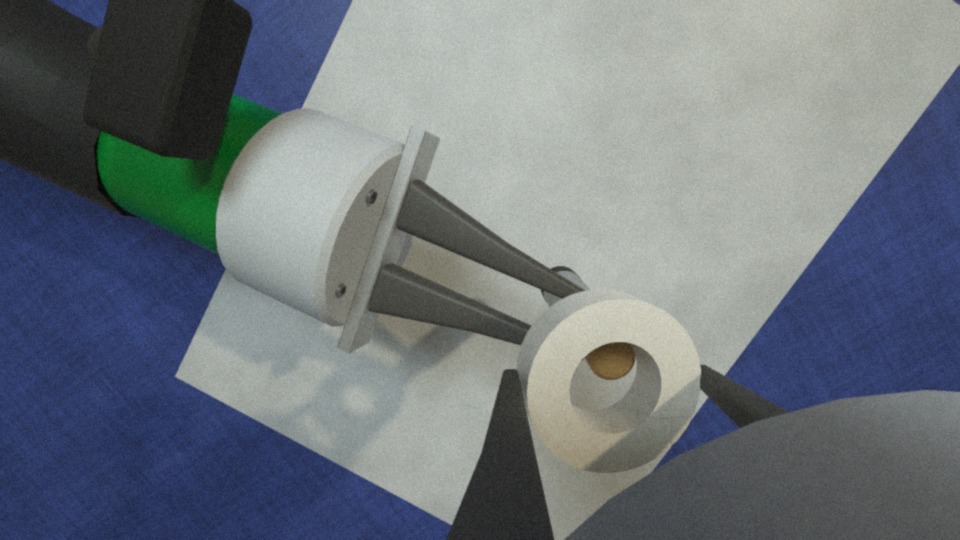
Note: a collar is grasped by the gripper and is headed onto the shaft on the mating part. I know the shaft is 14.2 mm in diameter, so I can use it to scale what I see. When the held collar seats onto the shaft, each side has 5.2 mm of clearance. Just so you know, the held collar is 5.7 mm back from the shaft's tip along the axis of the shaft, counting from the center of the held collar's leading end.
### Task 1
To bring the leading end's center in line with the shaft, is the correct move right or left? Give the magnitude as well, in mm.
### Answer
right, 6.8 mm
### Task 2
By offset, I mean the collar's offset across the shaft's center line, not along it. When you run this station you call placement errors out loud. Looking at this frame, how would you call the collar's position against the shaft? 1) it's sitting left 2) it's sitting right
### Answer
1
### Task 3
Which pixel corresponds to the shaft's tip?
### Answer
(613, 360)
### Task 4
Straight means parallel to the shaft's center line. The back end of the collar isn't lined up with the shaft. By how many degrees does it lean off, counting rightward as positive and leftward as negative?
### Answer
+7°
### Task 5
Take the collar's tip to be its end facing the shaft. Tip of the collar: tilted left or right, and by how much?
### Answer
Left by 7°
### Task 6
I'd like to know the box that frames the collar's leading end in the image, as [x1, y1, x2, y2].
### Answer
[515, 289, 672, 445]
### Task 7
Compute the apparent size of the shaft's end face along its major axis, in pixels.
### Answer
37 px
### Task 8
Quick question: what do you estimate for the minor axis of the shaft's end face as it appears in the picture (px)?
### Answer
34 px
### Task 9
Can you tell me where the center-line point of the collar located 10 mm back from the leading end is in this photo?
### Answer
(609, 382)
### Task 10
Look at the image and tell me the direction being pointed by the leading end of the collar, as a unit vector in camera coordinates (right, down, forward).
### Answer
[-0.12, -0.14, 0.98]
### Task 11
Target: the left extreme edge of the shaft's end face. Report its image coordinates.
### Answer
(595, 360)
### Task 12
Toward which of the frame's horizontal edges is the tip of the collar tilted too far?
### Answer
Toward the bottom edge
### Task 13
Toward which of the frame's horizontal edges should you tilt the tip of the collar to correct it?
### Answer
Toward the top edge
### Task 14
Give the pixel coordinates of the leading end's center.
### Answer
(595, 369)
